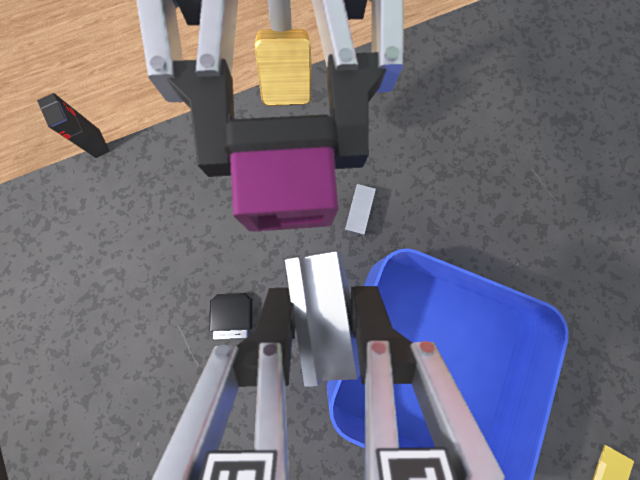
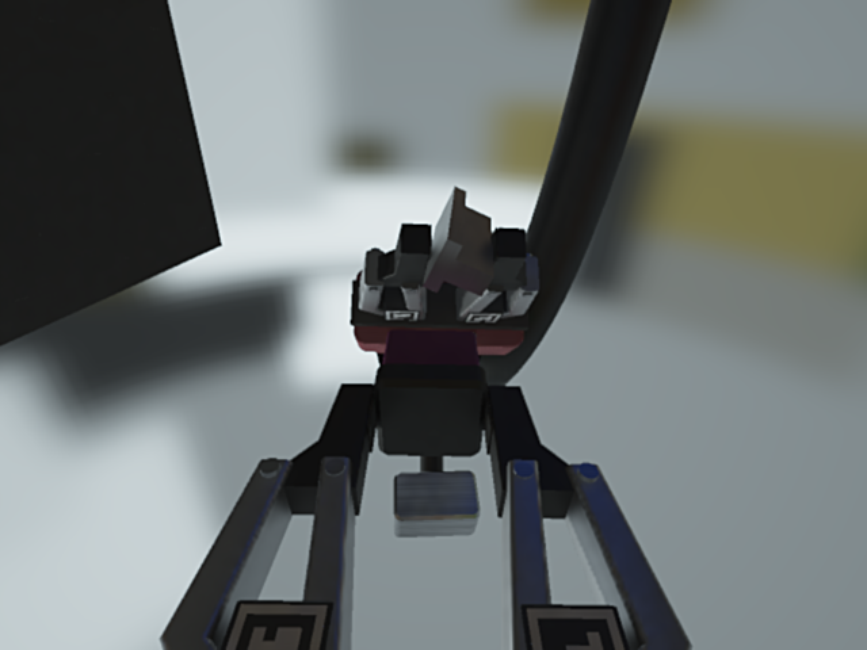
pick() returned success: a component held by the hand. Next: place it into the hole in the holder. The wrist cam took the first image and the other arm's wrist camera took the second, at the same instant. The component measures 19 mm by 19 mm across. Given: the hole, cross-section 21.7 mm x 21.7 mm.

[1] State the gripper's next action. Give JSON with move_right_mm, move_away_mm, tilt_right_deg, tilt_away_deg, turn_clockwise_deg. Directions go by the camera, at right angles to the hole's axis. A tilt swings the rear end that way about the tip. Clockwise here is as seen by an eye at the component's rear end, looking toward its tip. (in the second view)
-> {"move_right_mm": -10.9, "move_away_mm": 29.3, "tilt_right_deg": -5, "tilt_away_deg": 2, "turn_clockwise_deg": 23}
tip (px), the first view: (317, 255)
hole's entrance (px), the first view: (288, 221)
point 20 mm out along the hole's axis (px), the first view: (293, 285)
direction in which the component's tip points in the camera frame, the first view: [-0.16, -0.98, 0.09]
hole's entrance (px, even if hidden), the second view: (431, 364)
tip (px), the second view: (461, 275)
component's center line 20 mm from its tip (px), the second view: (463, 247)
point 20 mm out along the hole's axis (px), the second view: (431, 331)
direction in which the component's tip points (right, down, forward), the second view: [-0.09, 0.60, -0.80]
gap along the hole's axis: 8.8 mm
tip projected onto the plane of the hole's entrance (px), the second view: (462, 289)
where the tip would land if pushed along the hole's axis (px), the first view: (315, 234)
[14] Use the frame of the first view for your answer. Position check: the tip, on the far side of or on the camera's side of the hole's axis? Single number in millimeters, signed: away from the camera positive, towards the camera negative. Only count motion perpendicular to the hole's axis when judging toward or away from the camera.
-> 29.9
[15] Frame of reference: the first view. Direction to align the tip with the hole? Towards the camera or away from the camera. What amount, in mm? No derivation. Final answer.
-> 29.9 mm towards
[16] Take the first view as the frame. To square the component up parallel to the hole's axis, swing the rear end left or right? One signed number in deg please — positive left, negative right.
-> 5
